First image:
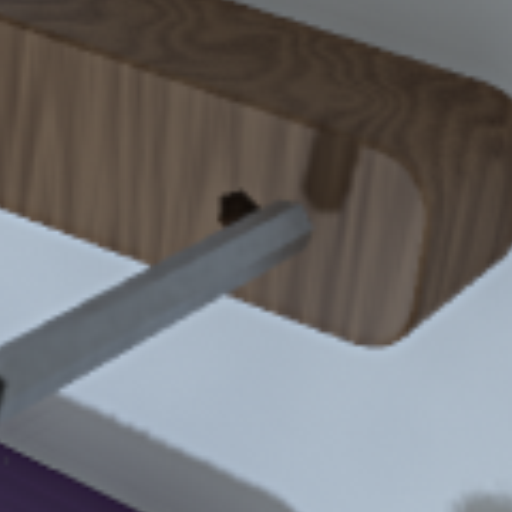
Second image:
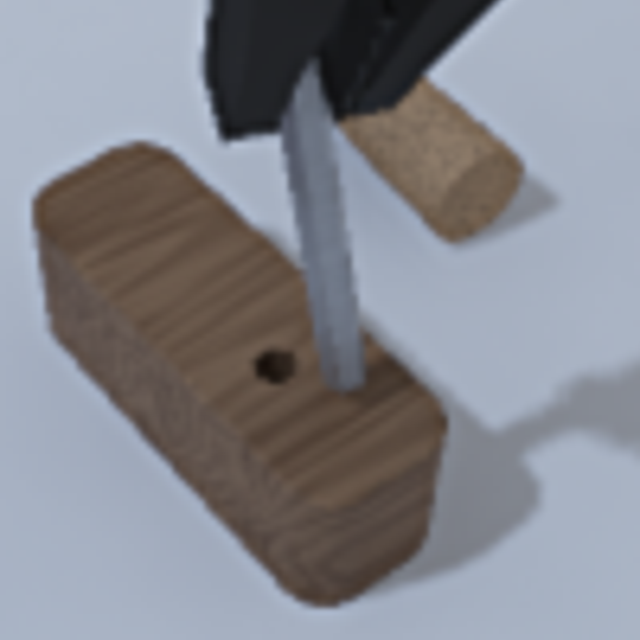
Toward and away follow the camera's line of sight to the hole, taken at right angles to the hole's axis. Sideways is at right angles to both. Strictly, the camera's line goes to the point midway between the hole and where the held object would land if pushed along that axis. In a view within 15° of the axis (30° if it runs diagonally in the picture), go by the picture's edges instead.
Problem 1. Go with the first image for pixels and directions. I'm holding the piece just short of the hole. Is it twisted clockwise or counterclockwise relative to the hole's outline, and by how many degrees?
Clockwise, 17.5 degrees.

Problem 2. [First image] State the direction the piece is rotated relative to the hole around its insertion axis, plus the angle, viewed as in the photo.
clockwise, 17.5°

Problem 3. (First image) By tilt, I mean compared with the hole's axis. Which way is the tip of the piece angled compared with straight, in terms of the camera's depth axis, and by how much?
Toward the camera, 8.9°

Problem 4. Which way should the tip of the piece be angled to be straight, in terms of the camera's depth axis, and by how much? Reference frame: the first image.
Away from the camera, 8.9°

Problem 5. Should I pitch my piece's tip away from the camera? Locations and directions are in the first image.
Yes.

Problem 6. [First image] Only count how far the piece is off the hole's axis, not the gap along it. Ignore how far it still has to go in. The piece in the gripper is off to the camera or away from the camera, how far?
To the camera, 8.9 mm.

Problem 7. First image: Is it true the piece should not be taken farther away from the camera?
No

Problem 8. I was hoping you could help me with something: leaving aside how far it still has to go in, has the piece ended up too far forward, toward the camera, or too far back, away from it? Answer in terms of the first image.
forward
